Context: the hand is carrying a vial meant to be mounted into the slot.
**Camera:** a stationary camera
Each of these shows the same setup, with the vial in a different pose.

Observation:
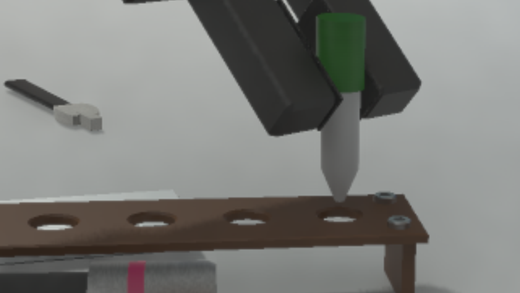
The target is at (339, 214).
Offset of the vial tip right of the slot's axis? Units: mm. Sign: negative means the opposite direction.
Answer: 0.0
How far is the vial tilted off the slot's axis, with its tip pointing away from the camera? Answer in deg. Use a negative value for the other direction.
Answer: 0.0
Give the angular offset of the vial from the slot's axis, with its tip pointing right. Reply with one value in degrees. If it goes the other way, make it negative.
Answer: 0.0

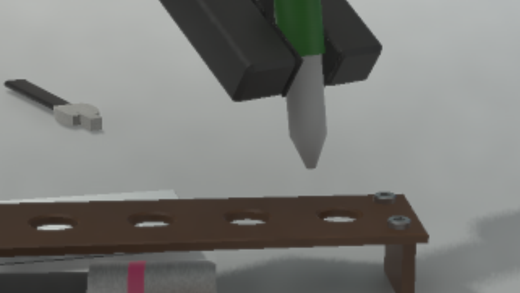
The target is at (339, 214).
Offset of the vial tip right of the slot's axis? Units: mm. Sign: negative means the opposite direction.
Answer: -6.2
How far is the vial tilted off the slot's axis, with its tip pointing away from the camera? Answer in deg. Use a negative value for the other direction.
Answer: -5.4
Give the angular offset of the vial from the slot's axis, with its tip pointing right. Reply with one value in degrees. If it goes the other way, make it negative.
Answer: +4.8

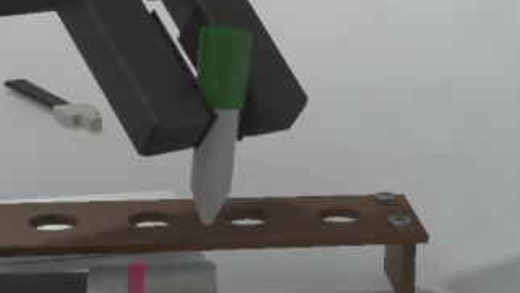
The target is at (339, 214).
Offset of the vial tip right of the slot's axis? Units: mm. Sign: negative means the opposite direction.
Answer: -27.9
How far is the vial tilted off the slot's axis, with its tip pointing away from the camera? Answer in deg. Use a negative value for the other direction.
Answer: -2.2
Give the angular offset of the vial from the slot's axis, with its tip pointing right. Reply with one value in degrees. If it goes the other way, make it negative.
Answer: -6.8

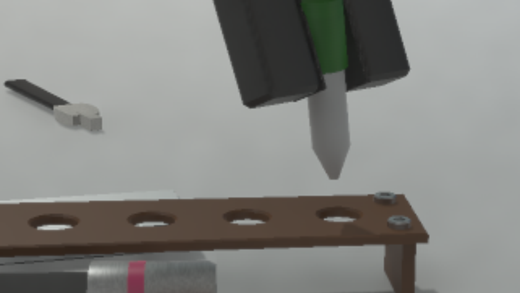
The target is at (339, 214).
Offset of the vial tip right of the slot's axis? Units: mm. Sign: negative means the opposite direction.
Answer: -1.2
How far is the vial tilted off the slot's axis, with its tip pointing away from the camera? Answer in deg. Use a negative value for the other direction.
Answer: +4.8
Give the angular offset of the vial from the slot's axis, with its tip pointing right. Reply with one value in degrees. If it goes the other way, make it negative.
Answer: +5.2

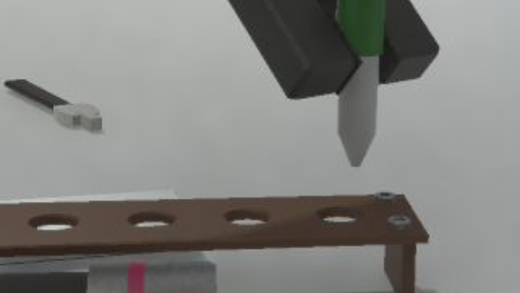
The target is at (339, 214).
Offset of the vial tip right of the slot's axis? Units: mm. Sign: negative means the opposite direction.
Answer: +3.4
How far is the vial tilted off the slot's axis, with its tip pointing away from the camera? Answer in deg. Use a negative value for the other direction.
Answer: +0.2
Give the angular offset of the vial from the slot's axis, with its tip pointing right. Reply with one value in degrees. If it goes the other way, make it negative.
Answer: -1.0

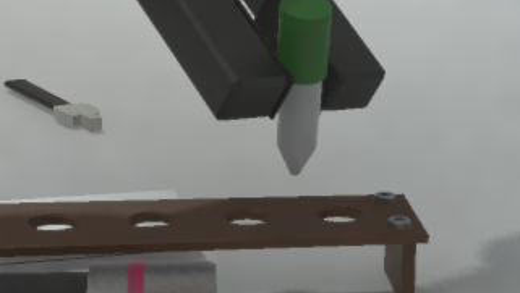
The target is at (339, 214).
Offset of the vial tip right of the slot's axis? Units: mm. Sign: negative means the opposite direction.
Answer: -9.5
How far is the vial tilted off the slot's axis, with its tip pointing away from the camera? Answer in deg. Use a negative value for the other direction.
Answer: +19.9
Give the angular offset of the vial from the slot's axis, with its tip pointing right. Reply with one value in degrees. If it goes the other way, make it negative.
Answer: -3.5
